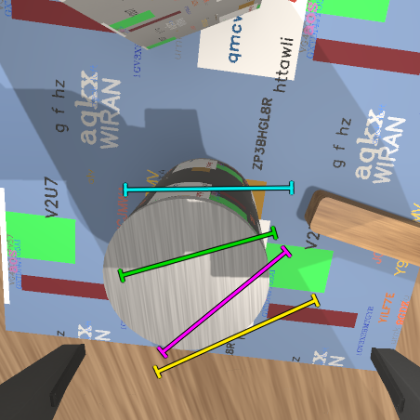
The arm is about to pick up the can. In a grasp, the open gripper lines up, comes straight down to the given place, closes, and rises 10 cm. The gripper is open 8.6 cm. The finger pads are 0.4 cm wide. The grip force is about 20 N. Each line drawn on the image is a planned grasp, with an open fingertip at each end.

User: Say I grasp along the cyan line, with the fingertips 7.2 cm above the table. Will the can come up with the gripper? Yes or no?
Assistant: No
